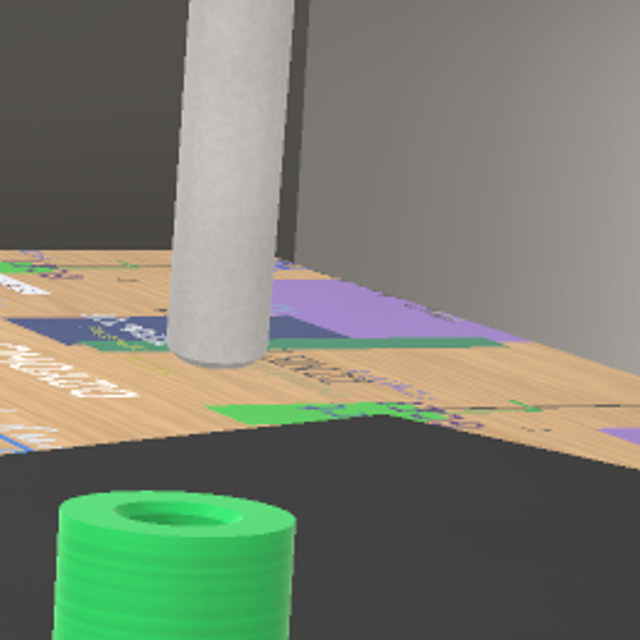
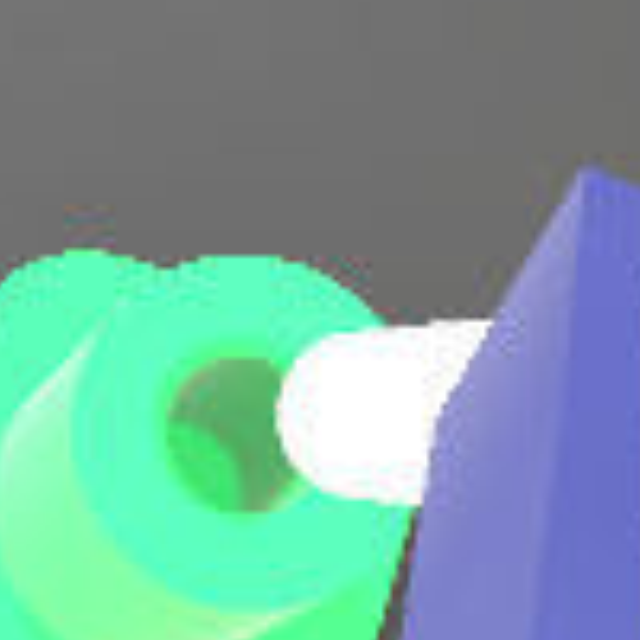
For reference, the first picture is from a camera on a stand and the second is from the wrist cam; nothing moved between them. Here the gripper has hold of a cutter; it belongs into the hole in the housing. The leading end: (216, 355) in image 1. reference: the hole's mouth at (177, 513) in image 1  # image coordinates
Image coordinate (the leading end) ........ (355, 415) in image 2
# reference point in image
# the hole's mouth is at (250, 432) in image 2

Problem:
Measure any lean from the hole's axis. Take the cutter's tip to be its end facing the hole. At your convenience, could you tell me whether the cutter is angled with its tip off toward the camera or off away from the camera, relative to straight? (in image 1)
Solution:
Away
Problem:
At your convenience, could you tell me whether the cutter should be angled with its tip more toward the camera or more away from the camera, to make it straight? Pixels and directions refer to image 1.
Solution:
Toward
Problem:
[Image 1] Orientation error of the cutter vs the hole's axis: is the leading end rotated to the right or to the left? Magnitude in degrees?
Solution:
left, 1°
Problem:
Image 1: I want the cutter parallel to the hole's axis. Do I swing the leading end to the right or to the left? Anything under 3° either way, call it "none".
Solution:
none
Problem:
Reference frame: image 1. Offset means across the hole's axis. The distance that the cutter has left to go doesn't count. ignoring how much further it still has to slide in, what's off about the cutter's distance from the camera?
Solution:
it's too close
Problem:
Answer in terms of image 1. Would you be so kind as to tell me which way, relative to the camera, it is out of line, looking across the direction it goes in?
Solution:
Toward the camera
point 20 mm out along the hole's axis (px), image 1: (187, 343)
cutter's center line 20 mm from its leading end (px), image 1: (228, 190)
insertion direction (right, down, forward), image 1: [-0.06, 0.98, 0.18]
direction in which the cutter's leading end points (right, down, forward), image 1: [-0.08, 0.92, 0.37]
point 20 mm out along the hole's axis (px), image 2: (321, 379)
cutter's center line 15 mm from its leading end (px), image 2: (403, 415)
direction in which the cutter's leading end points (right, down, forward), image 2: [-0.27, 0.04, 0.96]
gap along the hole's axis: 19.0 mm
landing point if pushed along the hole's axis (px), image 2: (286, 463)
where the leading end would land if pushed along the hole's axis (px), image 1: (207, 516)
